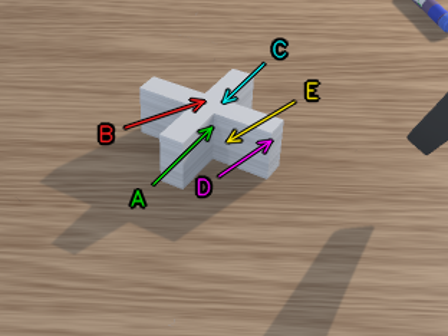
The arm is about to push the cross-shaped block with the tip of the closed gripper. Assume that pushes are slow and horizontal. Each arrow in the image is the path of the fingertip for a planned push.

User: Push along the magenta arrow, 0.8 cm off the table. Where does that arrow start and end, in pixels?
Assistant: From (219, 176) to (270, 141)

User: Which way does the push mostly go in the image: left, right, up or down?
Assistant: right

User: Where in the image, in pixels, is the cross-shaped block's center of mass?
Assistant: (208, 126)

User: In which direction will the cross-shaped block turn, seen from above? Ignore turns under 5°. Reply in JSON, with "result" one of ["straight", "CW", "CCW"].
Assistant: {"result": "CCW"}
